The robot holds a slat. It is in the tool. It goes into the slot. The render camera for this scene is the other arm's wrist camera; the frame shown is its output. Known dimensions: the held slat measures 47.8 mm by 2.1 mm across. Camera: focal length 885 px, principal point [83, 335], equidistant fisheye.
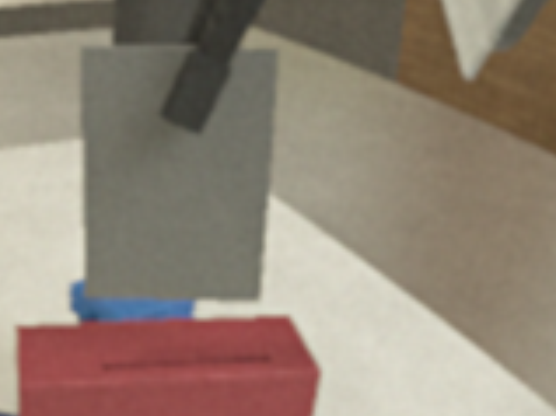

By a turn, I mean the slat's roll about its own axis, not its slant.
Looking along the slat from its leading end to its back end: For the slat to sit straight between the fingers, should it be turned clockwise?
Yes
